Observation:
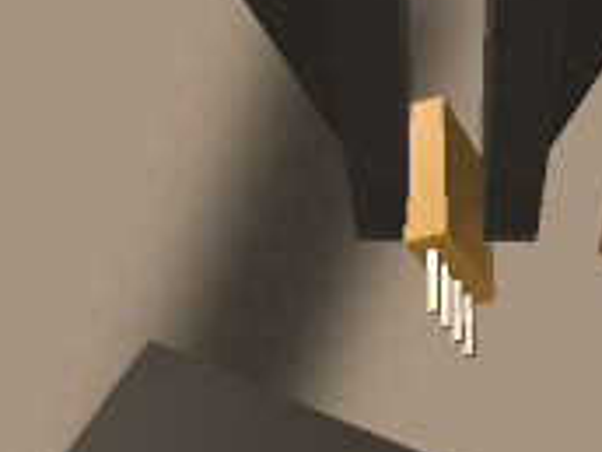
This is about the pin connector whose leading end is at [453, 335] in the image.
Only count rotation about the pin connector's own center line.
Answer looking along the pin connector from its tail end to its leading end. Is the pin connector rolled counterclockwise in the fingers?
No
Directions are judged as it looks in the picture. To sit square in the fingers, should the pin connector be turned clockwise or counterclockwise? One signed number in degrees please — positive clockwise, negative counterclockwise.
22
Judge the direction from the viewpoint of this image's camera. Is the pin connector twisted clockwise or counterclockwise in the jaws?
Counterclockwise
